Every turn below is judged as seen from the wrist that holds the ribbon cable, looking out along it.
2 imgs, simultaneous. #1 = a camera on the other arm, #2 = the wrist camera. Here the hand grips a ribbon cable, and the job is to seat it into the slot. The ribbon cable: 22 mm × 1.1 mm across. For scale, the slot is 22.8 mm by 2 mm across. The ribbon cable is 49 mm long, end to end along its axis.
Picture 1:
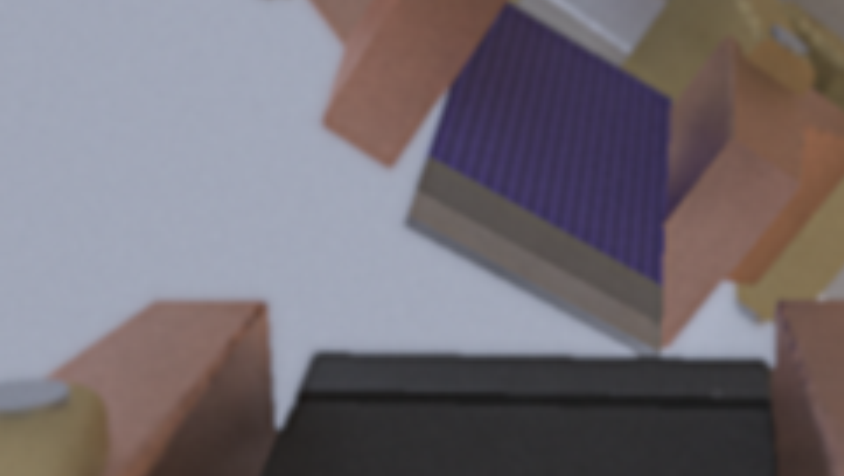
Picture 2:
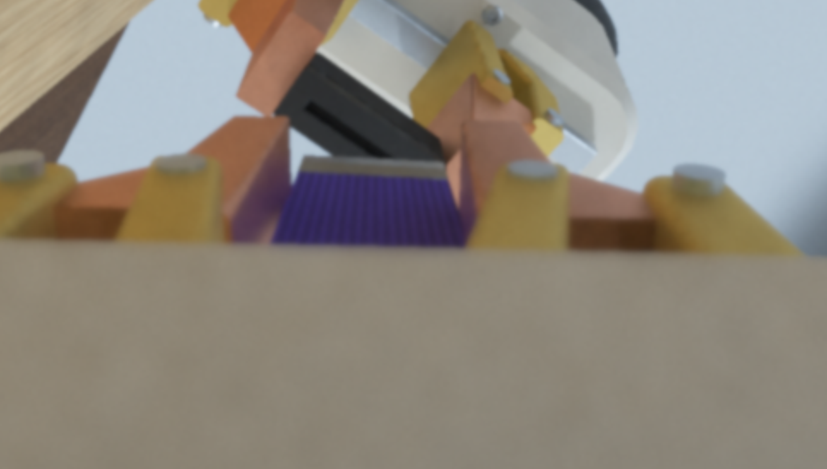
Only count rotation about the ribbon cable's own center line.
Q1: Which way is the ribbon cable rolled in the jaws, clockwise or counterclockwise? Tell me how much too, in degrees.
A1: clockwise, 3°
